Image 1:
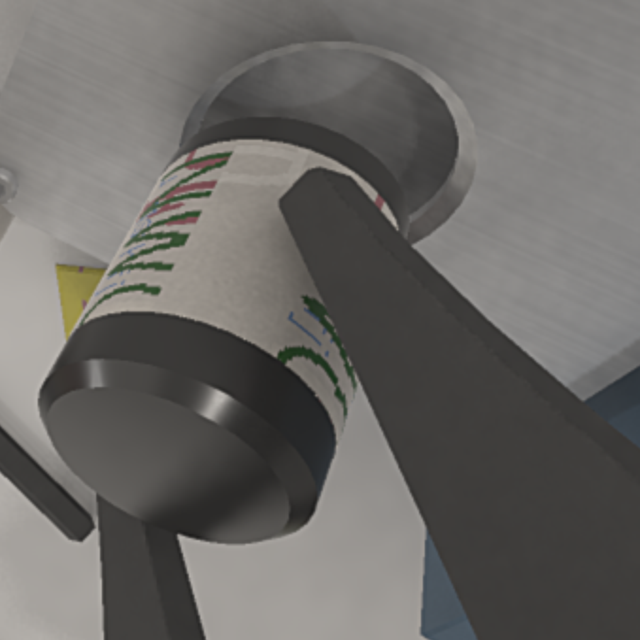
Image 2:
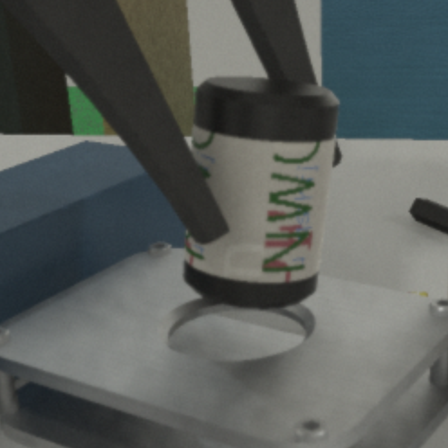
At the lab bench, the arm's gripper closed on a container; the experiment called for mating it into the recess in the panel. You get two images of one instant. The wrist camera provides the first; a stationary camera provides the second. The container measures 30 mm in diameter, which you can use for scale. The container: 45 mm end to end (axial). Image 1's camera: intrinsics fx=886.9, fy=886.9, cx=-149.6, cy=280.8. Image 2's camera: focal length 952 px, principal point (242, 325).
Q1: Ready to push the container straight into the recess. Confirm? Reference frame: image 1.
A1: No. Swing the container's back end 7° right and 6° towards the camera, pivoting on its leading end. Shift the container 3.1 mm right and 0.9 mm towards the camera. Then push it straight in.
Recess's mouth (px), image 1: (316, 162)
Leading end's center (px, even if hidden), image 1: (281, 200)
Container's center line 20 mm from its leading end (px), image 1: (233, 307)
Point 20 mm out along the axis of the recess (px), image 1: (296, 253)
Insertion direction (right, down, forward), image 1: [0.45, -0.64, 0.62]
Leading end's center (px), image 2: (249, 288)
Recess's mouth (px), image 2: (236, 323)
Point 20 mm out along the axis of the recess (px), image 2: (231, 241)
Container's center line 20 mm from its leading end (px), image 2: (257, 201)
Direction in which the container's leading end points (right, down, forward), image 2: [-0.09, 0.93, 0.36]
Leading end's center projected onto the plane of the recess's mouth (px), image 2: (250, 322)
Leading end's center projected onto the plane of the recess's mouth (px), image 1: (290, 164)
